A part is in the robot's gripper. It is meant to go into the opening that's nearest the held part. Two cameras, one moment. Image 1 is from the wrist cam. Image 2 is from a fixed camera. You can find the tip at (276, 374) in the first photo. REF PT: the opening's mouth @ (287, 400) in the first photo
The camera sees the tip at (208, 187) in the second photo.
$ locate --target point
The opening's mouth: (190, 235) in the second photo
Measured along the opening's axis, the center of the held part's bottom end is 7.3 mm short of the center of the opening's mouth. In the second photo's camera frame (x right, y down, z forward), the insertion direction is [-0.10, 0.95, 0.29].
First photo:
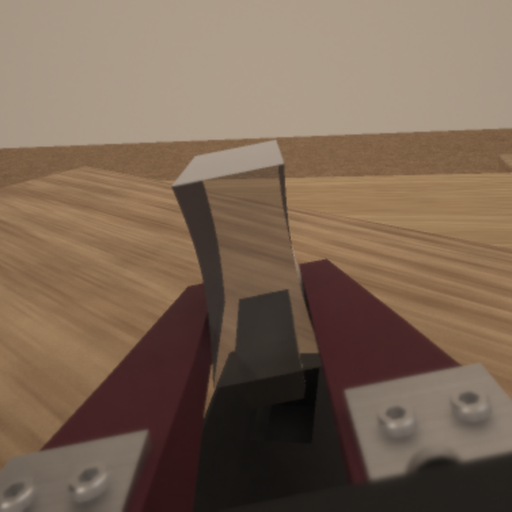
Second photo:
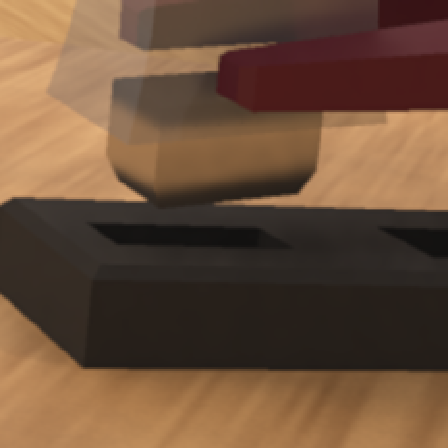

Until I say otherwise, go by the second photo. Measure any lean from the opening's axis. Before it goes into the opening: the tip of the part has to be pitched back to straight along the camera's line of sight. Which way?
Toward the lens

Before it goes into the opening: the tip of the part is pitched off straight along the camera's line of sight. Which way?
Away from the lens

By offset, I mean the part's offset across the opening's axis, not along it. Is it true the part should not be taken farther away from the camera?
No

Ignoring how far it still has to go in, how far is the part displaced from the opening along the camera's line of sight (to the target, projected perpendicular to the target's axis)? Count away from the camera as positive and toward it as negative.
-1.6 mm

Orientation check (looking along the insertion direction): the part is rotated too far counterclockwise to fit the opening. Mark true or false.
True
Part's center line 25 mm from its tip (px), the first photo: (255, 273)
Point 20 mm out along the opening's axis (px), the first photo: (281, 322)
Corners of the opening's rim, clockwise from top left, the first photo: (268, 365), (319, 366), (311, 443), (249, 440)
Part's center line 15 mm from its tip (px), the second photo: (220, 83)
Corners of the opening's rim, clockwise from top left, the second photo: (85, 222), (259, 227), (295, 249), (116, 244)
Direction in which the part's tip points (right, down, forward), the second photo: [-0.10, 0.90, 0.42]
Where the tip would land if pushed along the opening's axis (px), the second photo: (203, 239)
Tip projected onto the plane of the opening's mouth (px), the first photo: (278, 402)

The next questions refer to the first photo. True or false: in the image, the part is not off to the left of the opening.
False

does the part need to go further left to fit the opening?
no
